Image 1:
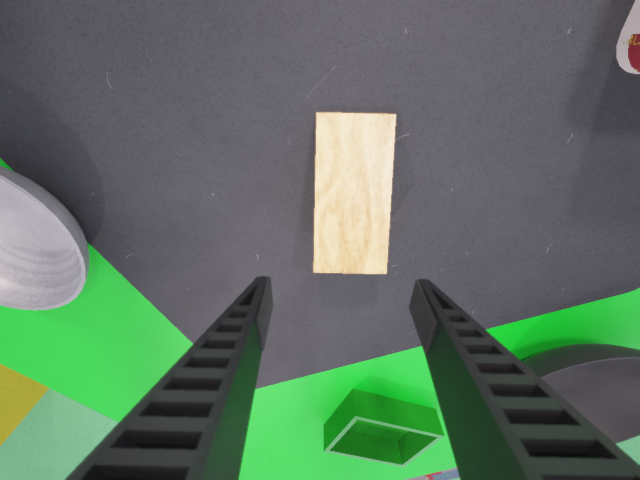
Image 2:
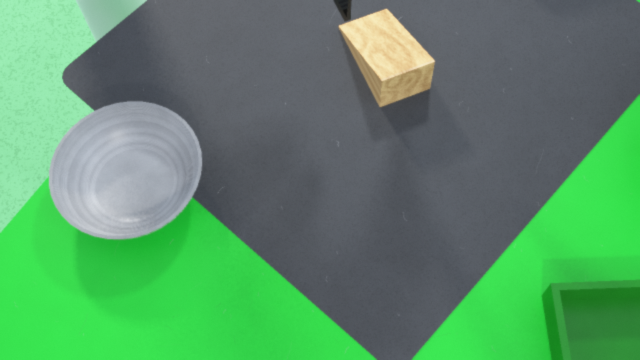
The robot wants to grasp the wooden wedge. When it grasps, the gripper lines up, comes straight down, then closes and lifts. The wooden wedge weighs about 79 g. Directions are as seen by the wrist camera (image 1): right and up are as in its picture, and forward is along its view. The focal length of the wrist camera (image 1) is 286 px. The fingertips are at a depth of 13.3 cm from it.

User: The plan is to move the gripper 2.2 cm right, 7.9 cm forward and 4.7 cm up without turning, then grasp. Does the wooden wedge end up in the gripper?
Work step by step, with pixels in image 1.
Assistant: Open fingertips: [319, 209] and [406, 210]
Their height above the table: 1.7 cm
Way in: a finger hits the wooden wedge at [314, 230].
Answer: No
